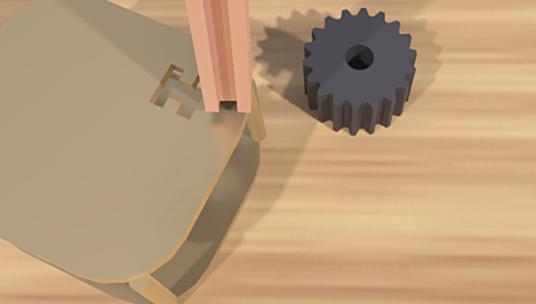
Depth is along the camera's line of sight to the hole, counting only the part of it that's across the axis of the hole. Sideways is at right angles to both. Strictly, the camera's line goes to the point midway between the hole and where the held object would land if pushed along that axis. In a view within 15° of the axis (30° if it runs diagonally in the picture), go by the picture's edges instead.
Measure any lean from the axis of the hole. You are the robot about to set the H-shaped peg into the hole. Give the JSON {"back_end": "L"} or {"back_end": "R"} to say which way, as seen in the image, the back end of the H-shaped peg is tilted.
{"back_end": "R"}
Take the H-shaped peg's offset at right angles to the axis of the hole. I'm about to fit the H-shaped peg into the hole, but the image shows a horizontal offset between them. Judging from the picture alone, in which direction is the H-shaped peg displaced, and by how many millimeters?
Right, 11.5 mm.
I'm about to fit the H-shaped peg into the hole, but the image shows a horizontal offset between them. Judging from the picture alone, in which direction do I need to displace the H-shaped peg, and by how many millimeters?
Left, 11.5 mm.
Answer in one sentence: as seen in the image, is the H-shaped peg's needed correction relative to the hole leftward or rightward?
Its needed correction is leftward.
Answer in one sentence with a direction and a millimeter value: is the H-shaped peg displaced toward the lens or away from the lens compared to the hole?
It is displaced 7.0 mm toward the lens.
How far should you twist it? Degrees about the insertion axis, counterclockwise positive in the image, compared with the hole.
-26
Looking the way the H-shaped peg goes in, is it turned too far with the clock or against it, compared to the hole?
Against it
